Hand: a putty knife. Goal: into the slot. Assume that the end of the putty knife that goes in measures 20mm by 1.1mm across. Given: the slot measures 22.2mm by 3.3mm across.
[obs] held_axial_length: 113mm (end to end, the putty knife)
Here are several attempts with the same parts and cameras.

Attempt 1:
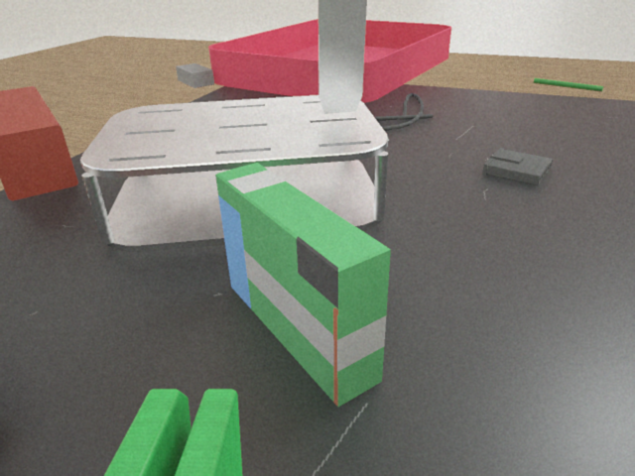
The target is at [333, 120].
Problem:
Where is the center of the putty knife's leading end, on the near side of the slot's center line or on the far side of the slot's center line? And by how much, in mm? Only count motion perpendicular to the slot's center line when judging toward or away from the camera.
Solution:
far side, 2.2 mm
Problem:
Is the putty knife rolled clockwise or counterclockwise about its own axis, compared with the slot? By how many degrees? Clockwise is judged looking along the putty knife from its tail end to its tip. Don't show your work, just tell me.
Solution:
counterclockwise, 1°

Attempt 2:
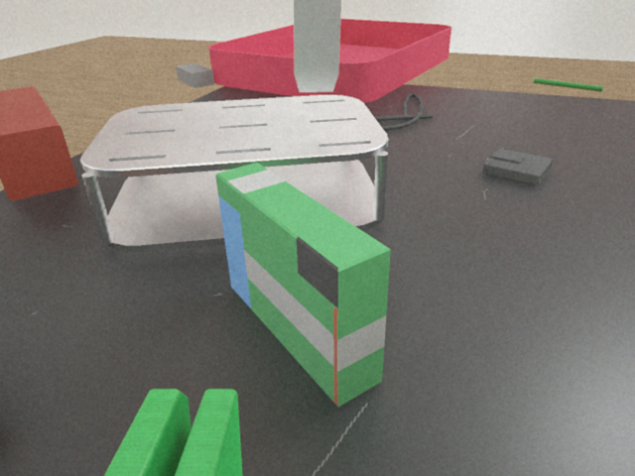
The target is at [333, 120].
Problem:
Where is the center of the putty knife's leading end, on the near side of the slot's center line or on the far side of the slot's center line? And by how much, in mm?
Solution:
far side, 0.6 mm
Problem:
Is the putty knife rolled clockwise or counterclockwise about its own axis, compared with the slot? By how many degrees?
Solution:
0°

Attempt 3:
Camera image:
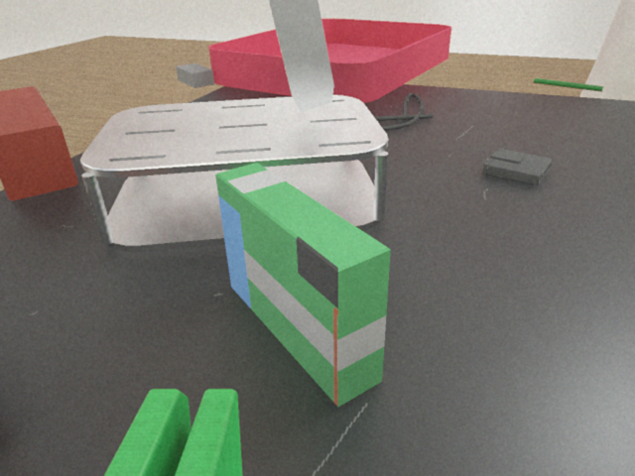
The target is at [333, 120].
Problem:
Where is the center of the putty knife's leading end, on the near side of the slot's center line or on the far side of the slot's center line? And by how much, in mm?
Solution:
far side, 2.0 mm
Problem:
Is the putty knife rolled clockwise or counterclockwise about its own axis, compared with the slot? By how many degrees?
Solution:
counterclockwise, 8°

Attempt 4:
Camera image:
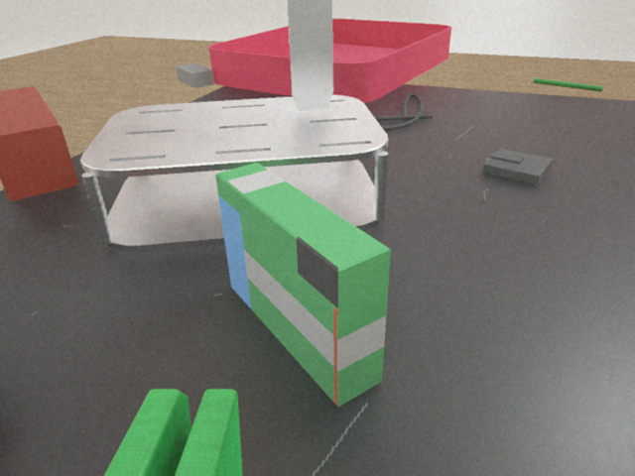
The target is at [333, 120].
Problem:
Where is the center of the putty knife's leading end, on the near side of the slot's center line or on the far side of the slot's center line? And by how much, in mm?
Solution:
far side, 13.3 mm
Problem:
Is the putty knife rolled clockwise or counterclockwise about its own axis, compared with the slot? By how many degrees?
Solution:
counterclockwise, 5°

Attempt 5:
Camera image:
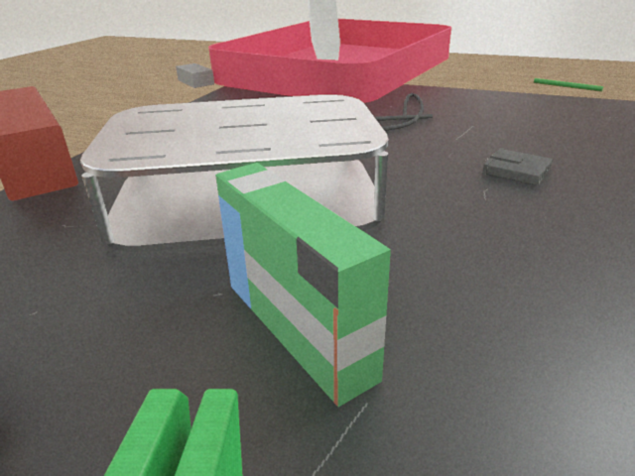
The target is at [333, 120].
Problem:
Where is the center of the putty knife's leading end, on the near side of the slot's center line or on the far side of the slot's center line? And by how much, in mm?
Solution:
far side, 16.2 mm
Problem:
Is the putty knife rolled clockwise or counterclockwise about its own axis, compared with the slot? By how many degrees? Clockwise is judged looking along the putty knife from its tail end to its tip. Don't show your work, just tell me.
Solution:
counterclockwise, 44°

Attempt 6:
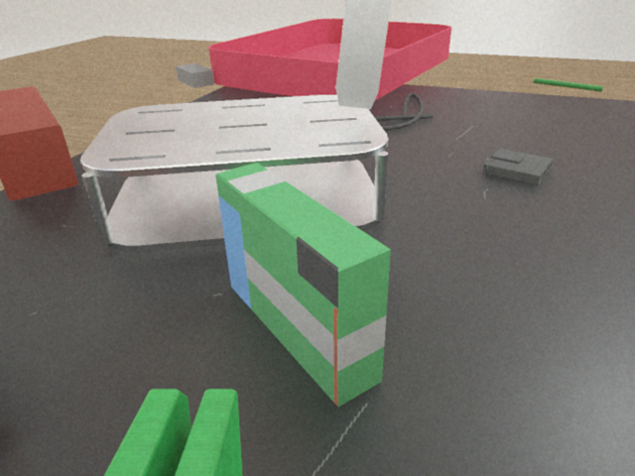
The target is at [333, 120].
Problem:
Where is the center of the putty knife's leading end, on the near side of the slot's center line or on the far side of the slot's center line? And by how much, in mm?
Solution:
far side, 6.6 mm
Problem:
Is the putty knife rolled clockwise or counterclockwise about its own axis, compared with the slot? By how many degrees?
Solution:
clockwise, 5°

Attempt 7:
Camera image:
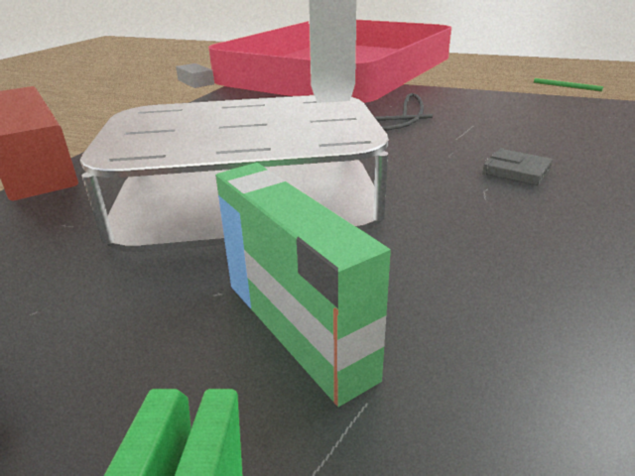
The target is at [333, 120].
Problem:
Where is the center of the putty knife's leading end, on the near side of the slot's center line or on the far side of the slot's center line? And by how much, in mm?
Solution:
0.0 mm
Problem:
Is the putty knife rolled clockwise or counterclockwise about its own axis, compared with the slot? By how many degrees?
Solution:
0°

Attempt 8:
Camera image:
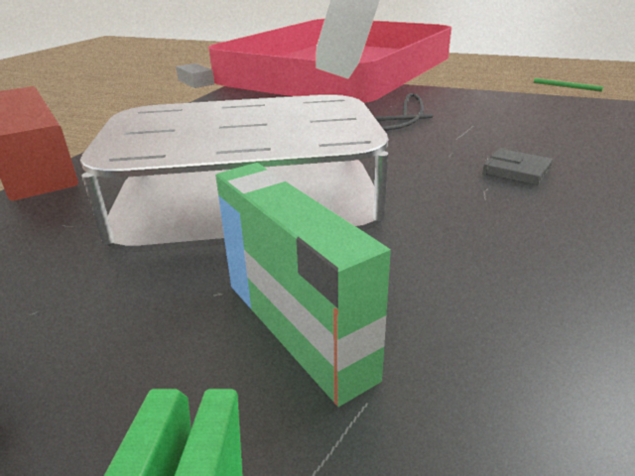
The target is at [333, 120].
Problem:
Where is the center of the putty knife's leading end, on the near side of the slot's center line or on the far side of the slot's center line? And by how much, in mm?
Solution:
far side, 2.0 mm
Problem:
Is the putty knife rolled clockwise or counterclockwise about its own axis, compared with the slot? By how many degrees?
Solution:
clockwise, 7°
